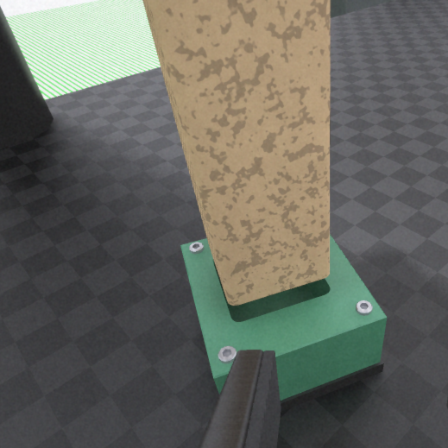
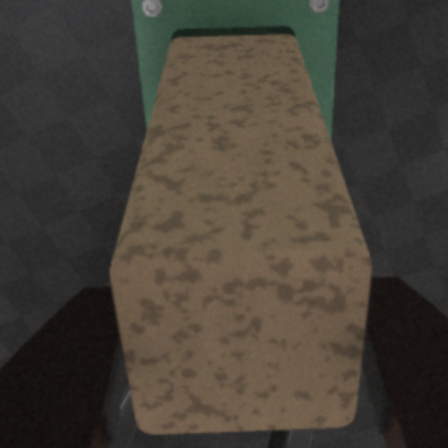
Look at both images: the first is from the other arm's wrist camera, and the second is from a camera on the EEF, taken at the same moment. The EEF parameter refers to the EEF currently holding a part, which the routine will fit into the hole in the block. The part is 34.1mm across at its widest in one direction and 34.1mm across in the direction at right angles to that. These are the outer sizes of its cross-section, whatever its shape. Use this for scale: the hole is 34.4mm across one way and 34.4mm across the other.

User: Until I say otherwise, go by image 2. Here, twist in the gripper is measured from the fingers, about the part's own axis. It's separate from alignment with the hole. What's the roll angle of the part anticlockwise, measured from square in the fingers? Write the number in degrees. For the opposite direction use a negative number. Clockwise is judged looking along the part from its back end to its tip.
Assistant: 0
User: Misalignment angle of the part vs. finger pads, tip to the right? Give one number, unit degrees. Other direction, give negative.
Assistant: 0
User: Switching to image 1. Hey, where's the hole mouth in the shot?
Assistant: (269, 273)
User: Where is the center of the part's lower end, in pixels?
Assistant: (266, 257)
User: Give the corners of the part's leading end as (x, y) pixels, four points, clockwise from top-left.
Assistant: (207, 240), (296, 217), (332, 275), (229, 307)
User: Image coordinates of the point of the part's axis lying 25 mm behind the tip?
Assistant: (257, 196)
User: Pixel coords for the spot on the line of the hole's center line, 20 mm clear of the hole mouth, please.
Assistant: (262, 229)
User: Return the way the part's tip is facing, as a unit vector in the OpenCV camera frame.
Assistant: [0.02, 0.73, 0.69]
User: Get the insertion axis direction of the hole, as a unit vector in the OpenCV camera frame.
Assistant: [0.02, 0.73, 0.69]
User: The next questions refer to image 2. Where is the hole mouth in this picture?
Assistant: (235, 88)
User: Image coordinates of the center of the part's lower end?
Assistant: (235, 98)
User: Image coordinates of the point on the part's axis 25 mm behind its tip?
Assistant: (236, 134)
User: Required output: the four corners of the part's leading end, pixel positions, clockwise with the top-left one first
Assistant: (168, 37), (297, 34), (295, 152), (179, 155)
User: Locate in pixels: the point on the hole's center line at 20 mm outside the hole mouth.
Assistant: (235, 114)
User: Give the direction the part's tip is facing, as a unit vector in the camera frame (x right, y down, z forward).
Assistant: [-0.03, -0.55, 0.83]
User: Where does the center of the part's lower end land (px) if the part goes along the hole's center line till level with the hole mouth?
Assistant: (235, 88)
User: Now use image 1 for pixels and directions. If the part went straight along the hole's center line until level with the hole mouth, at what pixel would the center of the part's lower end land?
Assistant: (269, 273)
